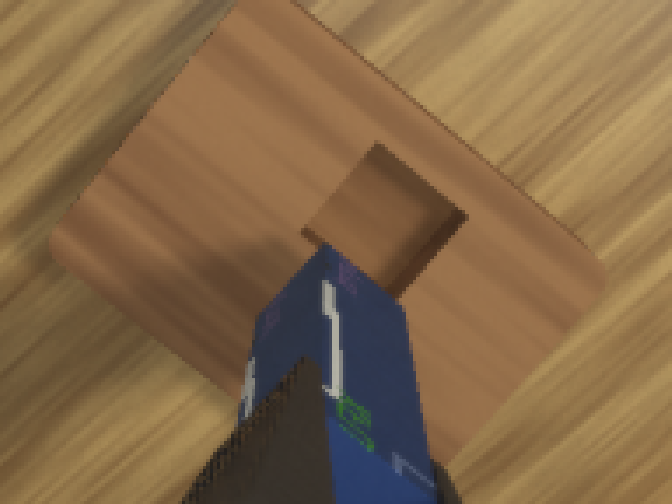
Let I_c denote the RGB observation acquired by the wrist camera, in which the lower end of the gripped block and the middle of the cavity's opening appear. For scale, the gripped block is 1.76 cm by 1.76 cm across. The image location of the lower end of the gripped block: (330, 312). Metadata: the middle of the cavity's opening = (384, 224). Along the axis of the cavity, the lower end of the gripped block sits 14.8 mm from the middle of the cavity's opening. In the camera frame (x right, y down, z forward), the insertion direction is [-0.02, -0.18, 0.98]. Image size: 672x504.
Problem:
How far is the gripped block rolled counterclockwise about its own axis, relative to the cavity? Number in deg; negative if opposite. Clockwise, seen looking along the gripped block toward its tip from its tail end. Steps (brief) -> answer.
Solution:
Across its tip, its midline runs from (291, 278) to (369, 344)
Matched to the cavity, that would run from (290, 279) to (370, 343)
So it's rolled about 1° clockwise
=> -1
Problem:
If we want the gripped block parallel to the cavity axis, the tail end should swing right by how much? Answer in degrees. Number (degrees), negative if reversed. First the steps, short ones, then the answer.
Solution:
Tip at (330, 312)
50 mm back along its center line: (329, 418)
If it were straight, that would be at (345, 418)
The difference has a component of 15.7 px left
At about 7.5 px/mm, that's 15.7 / 7.5 = 2.1 mm
Its tail end leans asin(2.1 / 50) = 2° that way, so its tip points right
=> 2
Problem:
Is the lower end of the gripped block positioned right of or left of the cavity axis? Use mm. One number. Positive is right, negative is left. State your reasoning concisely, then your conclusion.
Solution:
Tip at (330, 312), cavity at (384, 224)
Gap along the axis ≈ 14.8 mm
Pushed straight in, it lands at (327, 288)
Its miss has a component of 56.5 px left
Scale that way ≈ 5.61 px/mm
Offset = 56.5 / 5.61 = 10.1 mm
=> -10.1
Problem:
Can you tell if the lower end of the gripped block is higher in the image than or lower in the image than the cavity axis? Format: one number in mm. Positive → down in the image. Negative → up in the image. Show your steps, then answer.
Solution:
Tip at (330, 312), cavity at (384, 224)
Gap along the axis ≈ 14.8 mm
Pushed straight in, it lands at (327, 288)
Its miss has a component of 63.6 px down in the image
Scale that way ≈ 5.44 px/mm
Offset = 63.6 / 5.44 = 11.7 mm
=> 11.7
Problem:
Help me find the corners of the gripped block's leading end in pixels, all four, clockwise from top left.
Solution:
(325, 240), (404, 307), (335, 381), (257, 316)
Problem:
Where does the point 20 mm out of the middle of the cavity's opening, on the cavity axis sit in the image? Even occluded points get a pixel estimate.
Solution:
(394, 251)
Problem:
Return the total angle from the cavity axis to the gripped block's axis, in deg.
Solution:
2°
